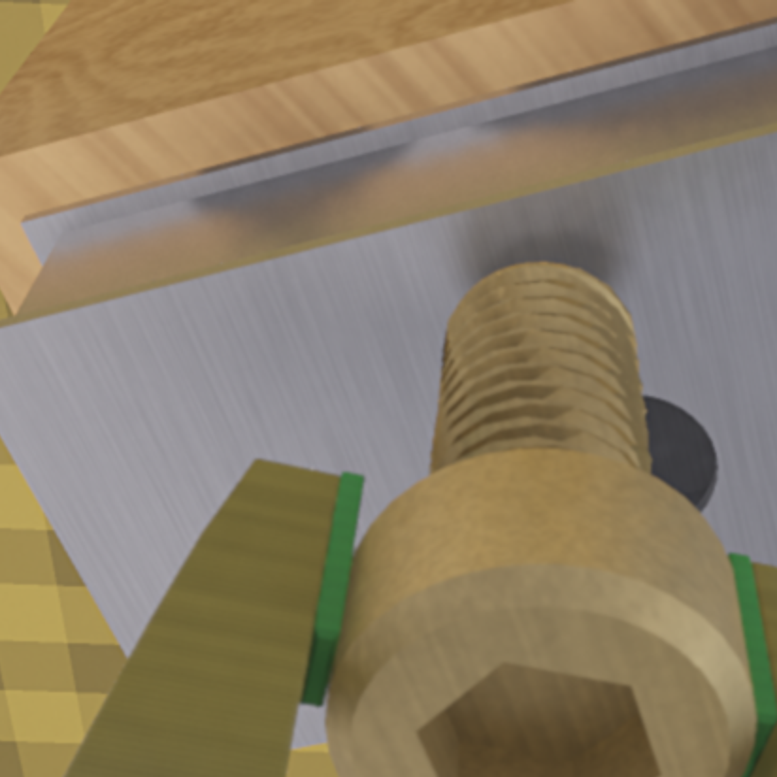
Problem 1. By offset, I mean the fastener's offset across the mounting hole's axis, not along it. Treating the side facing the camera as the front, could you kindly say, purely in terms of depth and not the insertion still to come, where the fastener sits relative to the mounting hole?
In front of it

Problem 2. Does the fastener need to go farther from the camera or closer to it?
Farther from the camera, by 18 mm.

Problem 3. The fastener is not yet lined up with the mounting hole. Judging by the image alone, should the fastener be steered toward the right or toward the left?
Toward the right

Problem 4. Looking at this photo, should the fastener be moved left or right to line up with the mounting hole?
It should be moved right.
